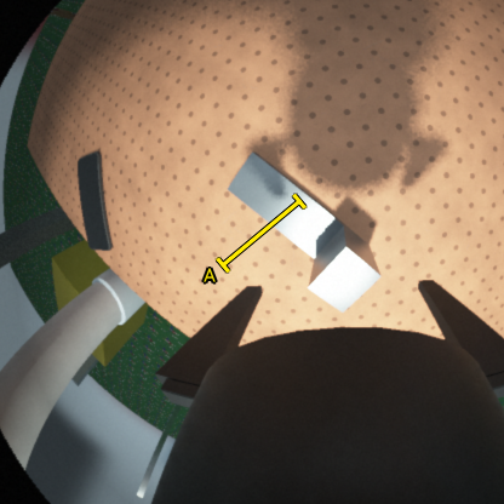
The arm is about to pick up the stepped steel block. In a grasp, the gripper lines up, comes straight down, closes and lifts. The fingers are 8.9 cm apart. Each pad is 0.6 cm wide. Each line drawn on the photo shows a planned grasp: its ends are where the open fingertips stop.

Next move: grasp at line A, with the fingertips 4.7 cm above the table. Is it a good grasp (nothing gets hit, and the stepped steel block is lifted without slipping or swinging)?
No.
